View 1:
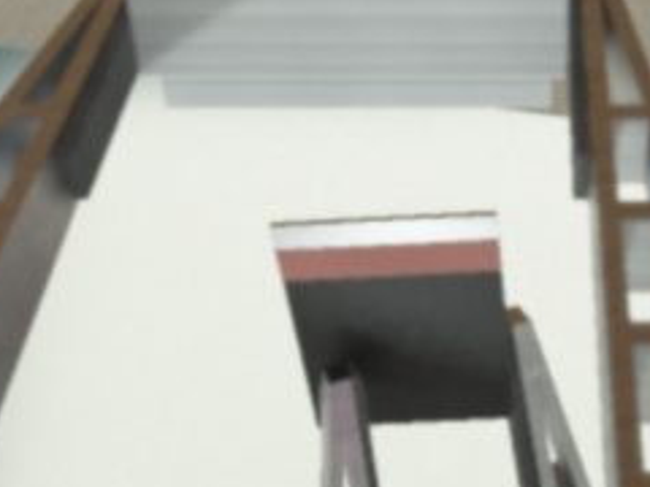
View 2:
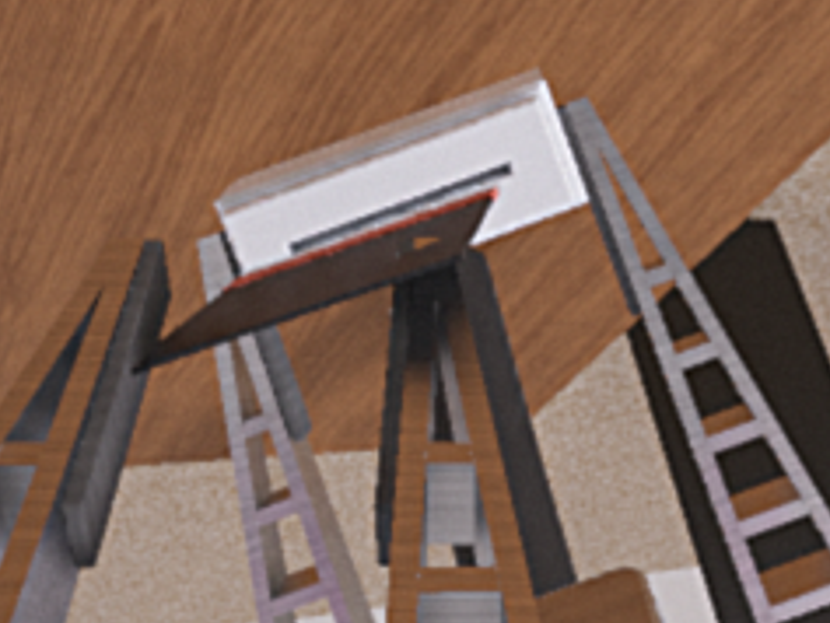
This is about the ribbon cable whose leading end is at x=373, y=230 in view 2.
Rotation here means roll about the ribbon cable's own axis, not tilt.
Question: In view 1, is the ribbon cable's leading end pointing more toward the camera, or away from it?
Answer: toward
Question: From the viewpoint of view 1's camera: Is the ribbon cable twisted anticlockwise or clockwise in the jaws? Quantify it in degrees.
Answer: 20 degrees clockwise
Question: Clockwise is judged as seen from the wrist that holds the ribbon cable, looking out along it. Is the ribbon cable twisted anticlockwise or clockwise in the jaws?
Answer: anticlockwise
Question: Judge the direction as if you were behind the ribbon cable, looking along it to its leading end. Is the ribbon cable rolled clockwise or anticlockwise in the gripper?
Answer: anticlockwise
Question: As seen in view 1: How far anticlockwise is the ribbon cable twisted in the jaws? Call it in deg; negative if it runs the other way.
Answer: -20
